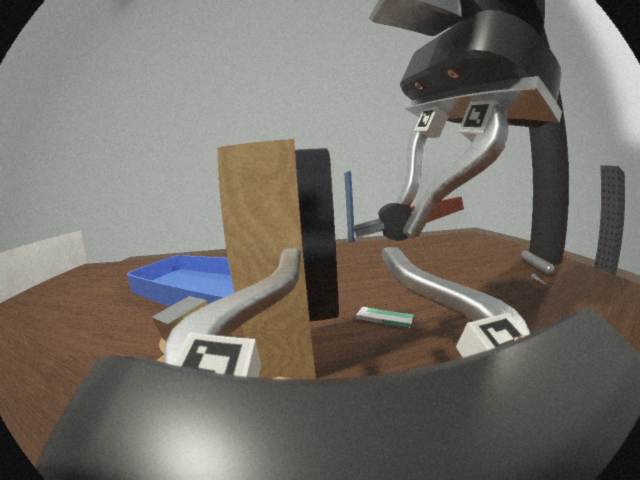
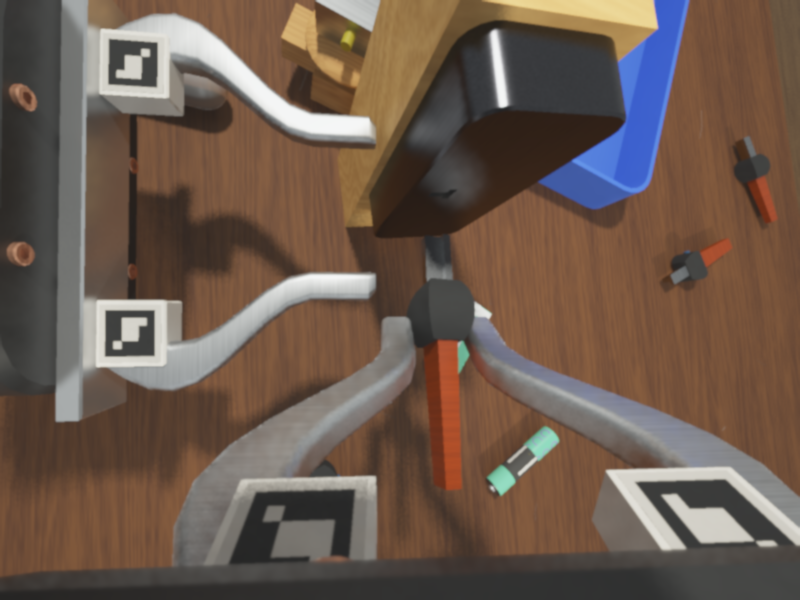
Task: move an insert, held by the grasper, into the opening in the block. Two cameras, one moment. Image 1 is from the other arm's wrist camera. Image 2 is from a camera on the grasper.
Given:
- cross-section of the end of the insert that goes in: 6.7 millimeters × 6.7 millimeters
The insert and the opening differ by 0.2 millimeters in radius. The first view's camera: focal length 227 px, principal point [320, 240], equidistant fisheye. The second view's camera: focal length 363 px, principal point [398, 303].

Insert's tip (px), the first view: [355, 232]
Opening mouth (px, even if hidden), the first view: [331, 228]
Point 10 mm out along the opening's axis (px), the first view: [350, 227]
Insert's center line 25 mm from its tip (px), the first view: [400, 219]
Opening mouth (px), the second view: [441, 194]
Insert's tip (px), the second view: [434, 238]
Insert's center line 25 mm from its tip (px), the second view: [438, 323]
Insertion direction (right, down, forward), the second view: [-0.12, -0.99, 0.05]
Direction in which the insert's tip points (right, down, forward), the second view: [-0.02, -0.95, 0.30]
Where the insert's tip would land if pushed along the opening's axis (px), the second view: [428, 197]
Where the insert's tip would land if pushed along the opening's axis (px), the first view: [332, 234]
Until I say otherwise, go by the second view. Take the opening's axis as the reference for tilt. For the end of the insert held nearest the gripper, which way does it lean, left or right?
left
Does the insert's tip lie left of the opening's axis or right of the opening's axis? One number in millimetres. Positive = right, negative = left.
-4
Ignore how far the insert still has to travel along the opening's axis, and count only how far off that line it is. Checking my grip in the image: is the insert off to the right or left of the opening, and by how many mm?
Left, 4 mm
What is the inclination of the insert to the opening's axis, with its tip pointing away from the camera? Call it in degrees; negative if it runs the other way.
15
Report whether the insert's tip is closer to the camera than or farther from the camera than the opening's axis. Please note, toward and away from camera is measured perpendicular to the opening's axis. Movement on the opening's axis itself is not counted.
Farther
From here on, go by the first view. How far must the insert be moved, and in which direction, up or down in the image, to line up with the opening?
3 mm up
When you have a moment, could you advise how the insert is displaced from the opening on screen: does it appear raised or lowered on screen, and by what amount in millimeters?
Lowered, 3 mm
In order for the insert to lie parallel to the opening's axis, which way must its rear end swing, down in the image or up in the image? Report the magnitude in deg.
11° down
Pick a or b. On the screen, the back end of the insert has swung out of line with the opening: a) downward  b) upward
b
